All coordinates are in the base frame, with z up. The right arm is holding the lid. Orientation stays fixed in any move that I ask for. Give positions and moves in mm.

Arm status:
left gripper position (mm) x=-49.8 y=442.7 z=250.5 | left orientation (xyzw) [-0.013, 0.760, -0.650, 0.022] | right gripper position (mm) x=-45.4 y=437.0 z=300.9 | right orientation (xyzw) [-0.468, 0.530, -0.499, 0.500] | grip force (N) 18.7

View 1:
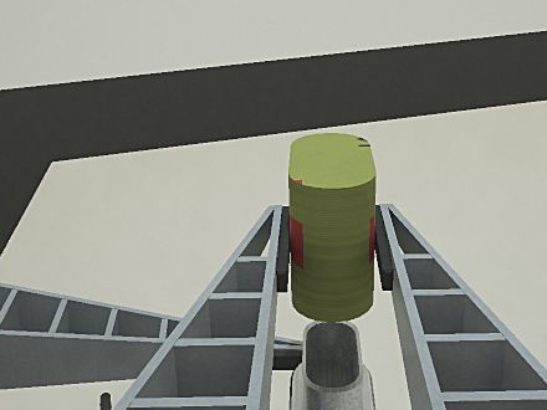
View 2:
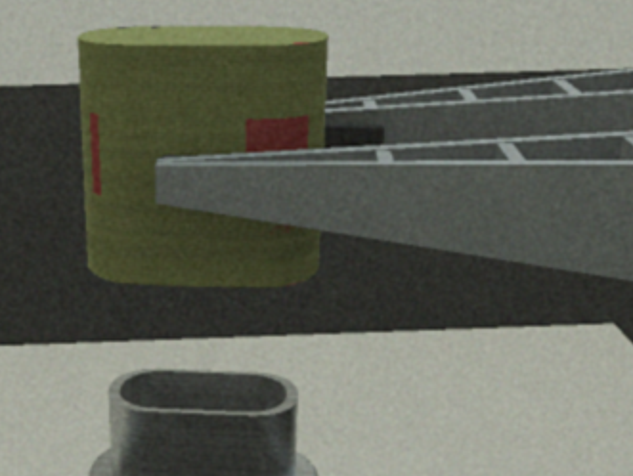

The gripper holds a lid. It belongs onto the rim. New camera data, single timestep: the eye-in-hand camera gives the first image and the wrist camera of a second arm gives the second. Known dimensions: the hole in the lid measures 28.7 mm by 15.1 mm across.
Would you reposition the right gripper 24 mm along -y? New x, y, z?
x=-45.4 y=413.0 z=300.9
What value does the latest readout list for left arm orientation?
[-0.013, 0.760, -0.650, 0.022]
